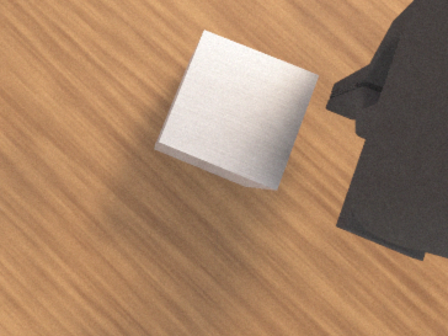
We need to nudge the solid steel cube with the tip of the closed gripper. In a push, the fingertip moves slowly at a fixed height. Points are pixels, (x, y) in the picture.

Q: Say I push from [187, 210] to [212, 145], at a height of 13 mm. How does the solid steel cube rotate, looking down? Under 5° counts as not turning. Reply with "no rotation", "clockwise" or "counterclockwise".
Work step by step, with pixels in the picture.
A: In the picture, it goes mostly up.
The center of mass is at [226, 116]. Projected to the push's height, it's at [222, 119].
The push's line passes through the center of mass.
Pushing up, through the center of mass, slides it with almost no turn.
Answer: no rotation
